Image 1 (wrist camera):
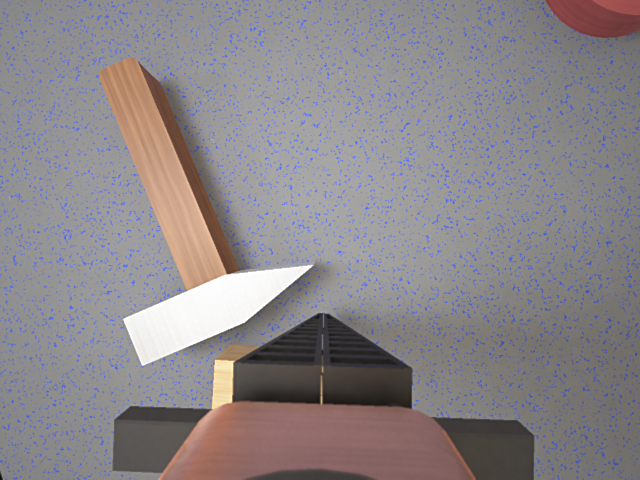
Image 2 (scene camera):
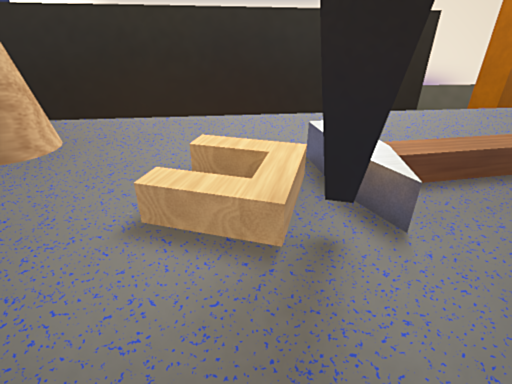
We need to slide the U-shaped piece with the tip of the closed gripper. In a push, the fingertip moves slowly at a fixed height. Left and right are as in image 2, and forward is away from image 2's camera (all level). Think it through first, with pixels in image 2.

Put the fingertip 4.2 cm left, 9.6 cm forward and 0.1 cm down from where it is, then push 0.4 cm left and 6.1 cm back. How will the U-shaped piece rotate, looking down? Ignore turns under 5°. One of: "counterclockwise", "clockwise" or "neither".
Center of mass: (243, 179)
Path: (254, 137) to (246, 170)
Looking along the push, its line passes 0.2 cm left of the center of mass.
That leaves almost no lever to turn it.
Answer: neither
